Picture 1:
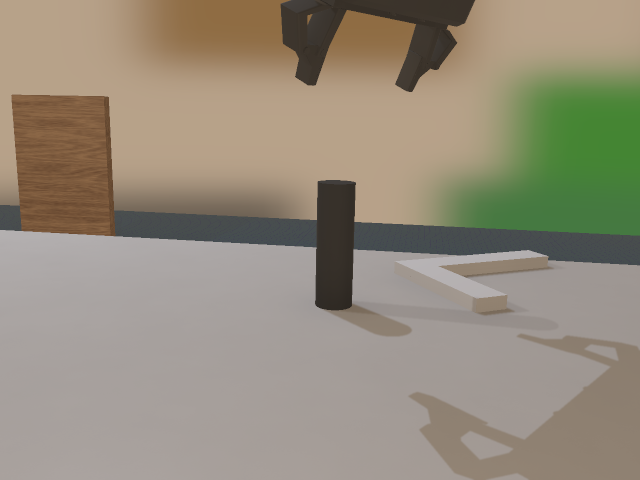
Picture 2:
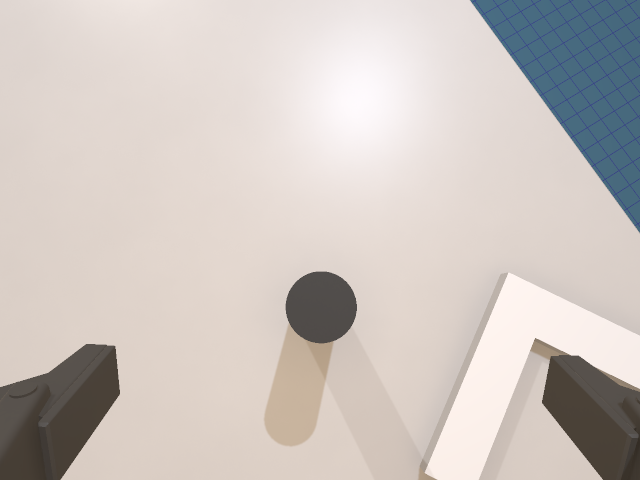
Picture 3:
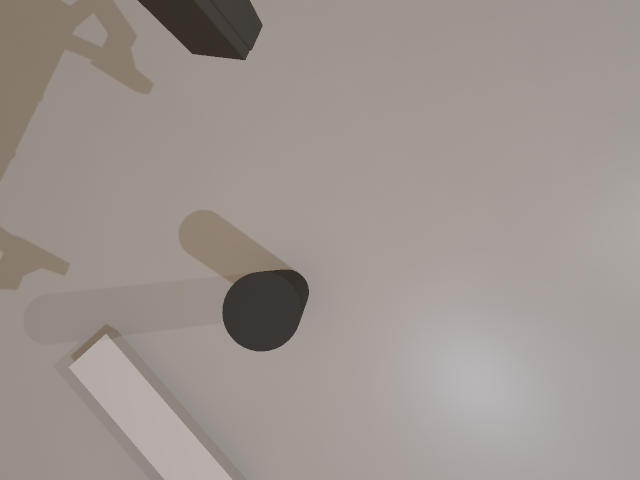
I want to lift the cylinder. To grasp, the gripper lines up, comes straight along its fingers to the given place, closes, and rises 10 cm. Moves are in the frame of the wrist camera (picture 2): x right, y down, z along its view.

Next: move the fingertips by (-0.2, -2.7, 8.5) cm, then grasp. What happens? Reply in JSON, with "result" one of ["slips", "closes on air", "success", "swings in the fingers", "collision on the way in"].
{"result": "slips"}

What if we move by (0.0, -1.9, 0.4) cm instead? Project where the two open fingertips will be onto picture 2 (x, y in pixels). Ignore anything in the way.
(124, 290) and (535, 301)

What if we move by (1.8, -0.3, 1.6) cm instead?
(210, 342) and (582, 350)
